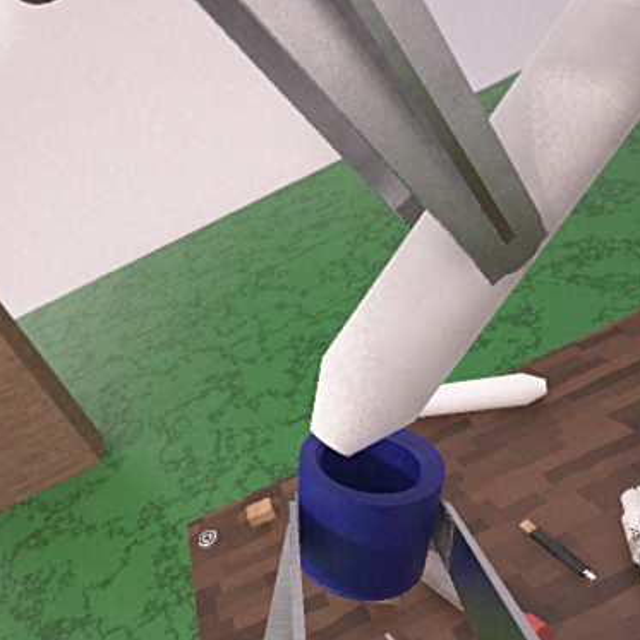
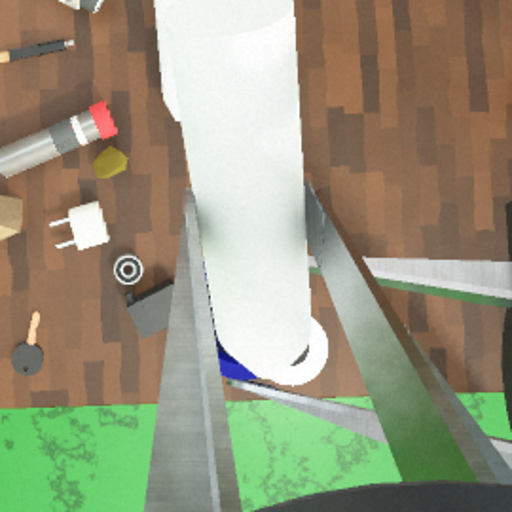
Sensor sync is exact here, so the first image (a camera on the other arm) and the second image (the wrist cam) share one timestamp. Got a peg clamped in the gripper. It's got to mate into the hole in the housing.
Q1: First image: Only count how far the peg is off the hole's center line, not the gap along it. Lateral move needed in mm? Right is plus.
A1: 13 mm
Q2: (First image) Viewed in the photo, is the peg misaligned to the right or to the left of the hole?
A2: Left
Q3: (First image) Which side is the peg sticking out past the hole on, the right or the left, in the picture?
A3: left
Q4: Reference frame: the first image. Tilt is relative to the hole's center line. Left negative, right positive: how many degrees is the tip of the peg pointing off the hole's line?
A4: -29°
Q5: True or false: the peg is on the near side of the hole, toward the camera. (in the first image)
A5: True
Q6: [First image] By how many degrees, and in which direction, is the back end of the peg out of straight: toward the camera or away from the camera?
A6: 25°, away from the camera
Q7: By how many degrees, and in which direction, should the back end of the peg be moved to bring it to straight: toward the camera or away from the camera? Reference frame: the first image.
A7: 25°, toward the camera
